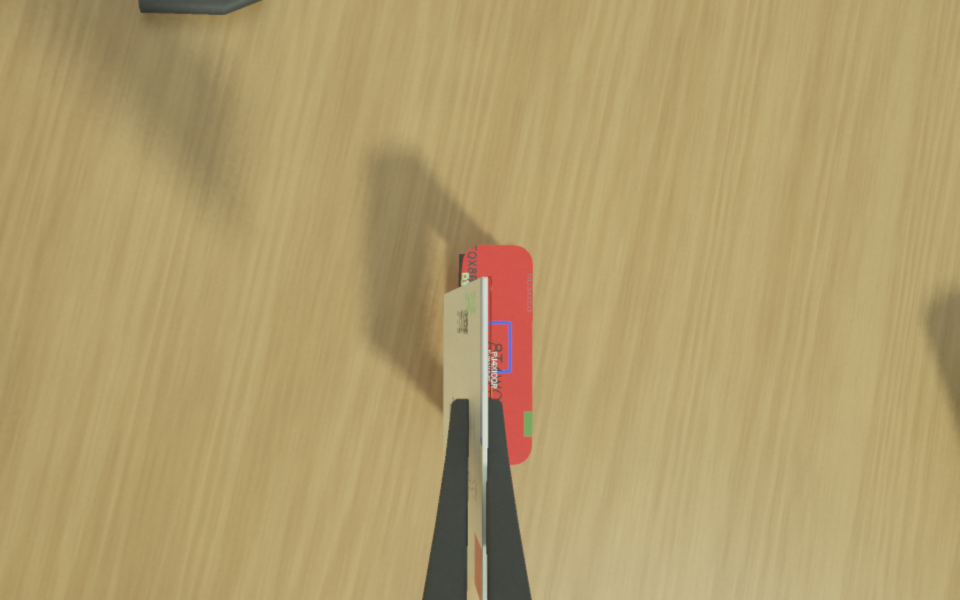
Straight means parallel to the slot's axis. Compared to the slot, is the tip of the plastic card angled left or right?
Left.

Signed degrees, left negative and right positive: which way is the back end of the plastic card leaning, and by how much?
+5°

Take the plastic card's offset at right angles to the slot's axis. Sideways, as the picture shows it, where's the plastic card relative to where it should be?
Too far left

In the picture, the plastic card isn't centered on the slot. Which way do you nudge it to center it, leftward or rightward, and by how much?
Rightward, 14.4 mm

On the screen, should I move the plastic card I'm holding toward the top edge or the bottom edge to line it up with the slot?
top

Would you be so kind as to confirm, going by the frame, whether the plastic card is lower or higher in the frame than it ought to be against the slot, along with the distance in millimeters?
Lower, 7.9 mm
